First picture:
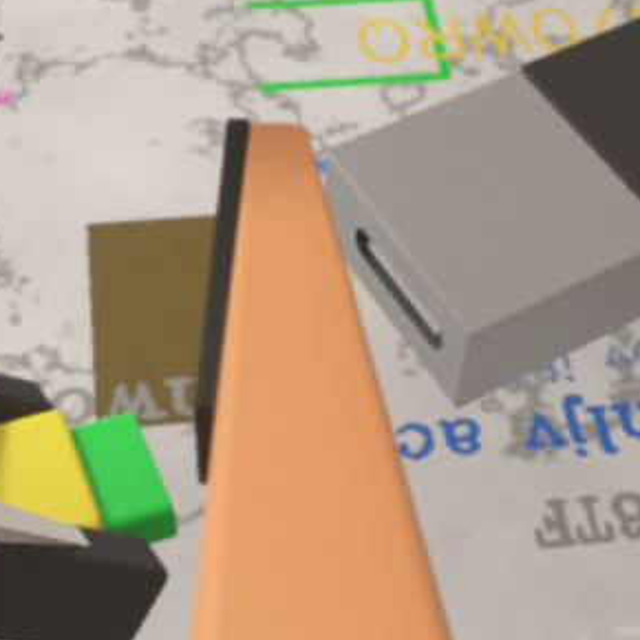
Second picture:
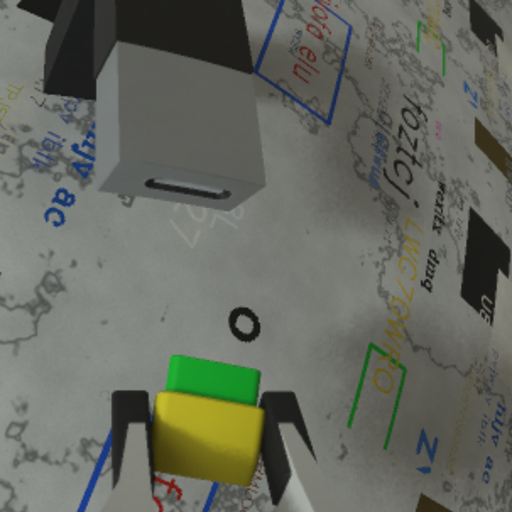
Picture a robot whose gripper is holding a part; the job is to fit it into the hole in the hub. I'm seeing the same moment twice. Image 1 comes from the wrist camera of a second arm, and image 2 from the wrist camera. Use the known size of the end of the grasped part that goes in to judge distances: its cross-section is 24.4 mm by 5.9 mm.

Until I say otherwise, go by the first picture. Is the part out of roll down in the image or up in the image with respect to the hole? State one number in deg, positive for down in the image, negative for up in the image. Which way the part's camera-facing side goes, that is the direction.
-17
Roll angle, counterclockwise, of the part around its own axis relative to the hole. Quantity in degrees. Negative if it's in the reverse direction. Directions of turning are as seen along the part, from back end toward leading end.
+17
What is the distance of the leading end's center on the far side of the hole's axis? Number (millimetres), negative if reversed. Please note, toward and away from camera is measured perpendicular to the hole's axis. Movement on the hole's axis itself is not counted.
-0.4
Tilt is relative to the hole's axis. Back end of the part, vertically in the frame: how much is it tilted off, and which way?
9°, up
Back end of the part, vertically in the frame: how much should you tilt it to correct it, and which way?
9°, down
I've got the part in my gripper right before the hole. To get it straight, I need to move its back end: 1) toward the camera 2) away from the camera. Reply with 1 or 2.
1
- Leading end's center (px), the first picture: (154, 471)
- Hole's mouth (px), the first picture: (397, 288)
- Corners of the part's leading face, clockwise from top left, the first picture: (130, 404), (175, 512), (179, 543), (135, 434)
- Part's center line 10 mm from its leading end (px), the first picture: (85, 491)
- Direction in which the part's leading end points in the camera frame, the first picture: [0.93, -0.22, 0.29]
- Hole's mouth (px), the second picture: (189, 189)
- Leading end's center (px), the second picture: (216, 363)
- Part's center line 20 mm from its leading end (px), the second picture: (205, 439)
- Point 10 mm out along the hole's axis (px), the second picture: (191, 223)
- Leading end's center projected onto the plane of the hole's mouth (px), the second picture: (209, 200)
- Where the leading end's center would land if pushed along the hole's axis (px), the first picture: (424, 343)
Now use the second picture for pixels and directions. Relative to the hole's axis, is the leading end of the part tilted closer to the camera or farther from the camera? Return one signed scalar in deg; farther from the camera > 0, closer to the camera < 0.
+5
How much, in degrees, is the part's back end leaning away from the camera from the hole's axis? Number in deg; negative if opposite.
-5
